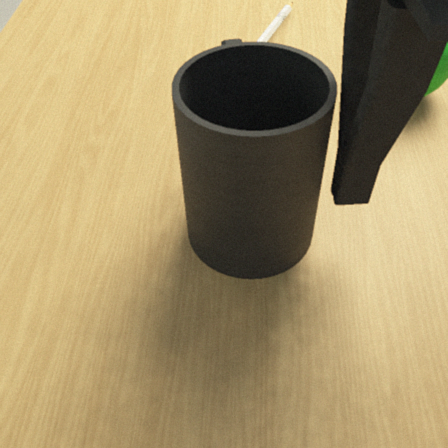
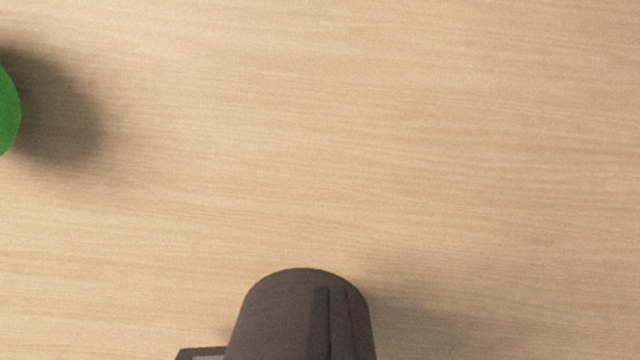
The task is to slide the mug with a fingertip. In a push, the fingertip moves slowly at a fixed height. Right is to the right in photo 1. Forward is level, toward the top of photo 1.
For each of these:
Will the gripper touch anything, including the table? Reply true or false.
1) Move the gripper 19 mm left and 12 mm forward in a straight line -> true
